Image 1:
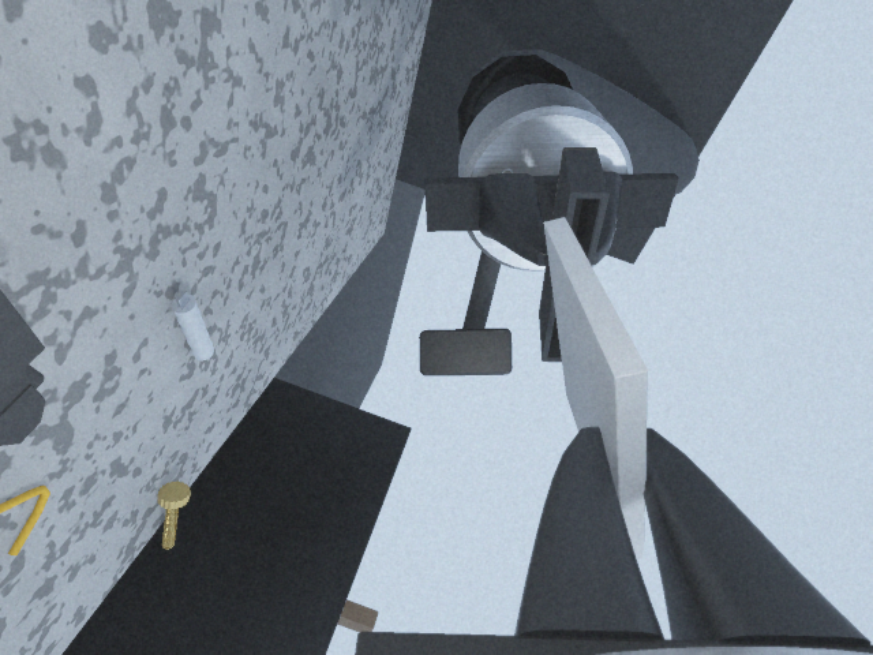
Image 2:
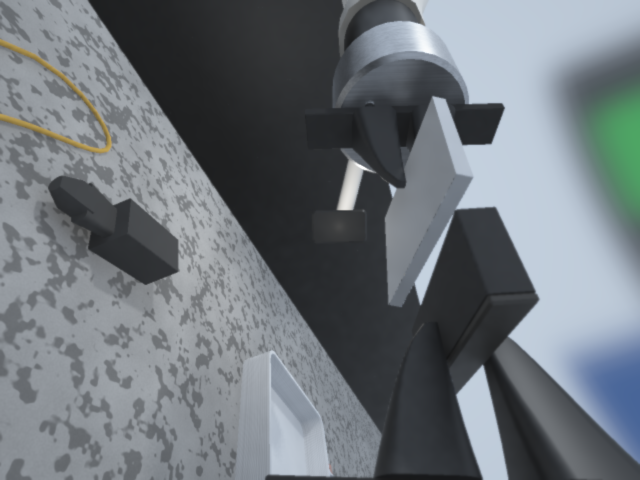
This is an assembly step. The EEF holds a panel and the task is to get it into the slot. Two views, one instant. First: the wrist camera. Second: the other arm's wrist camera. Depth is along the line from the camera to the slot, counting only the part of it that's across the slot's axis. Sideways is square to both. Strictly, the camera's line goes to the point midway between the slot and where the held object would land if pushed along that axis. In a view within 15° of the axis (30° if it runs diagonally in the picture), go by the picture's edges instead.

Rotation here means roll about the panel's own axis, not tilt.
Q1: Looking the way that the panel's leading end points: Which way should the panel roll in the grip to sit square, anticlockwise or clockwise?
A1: Clockwise
